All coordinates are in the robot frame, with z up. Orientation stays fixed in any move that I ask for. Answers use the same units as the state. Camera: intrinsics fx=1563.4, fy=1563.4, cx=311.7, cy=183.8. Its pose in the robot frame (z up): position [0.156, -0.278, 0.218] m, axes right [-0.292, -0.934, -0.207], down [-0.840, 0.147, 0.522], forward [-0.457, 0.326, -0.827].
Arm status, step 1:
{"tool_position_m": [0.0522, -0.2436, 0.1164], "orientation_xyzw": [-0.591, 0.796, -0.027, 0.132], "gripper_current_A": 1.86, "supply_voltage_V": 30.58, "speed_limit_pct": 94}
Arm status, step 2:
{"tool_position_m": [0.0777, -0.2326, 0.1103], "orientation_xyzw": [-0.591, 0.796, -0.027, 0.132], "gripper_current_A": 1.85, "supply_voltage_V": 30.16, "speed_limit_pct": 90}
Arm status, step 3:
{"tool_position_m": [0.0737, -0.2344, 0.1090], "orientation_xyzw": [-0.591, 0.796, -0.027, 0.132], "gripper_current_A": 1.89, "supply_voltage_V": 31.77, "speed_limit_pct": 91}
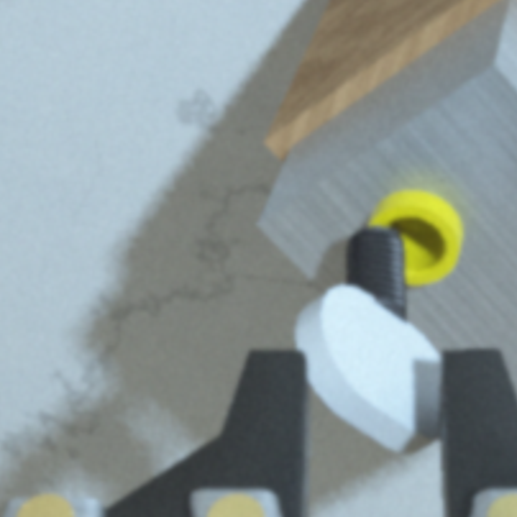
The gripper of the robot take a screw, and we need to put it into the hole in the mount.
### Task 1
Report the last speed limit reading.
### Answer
91%
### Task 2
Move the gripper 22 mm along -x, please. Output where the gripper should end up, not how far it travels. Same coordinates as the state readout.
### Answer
[0.0517, -0.2344, 0.1090]
